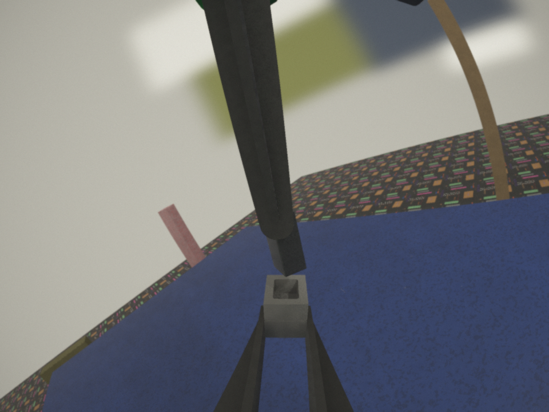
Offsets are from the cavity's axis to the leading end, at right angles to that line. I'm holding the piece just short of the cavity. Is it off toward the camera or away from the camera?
It's off away from the camera.
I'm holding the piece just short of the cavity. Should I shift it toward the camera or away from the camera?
I should shift it toward the camera.
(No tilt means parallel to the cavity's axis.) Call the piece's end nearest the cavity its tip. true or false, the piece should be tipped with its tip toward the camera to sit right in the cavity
false
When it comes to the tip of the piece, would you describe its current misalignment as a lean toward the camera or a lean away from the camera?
Toward
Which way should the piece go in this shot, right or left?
It should go left.
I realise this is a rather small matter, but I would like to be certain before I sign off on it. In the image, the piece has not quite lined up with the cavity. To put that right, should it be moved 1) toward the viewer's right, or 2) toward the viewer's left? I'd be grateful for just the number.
2
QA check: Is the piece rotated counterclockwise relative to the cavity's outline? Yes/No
Yes
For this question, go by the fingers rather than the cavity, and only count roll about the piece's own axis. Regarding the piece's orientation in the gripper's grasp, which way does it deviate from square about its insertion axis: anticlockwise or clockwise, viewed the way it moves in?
Anticlockwise
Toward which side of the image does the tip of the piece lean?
Right
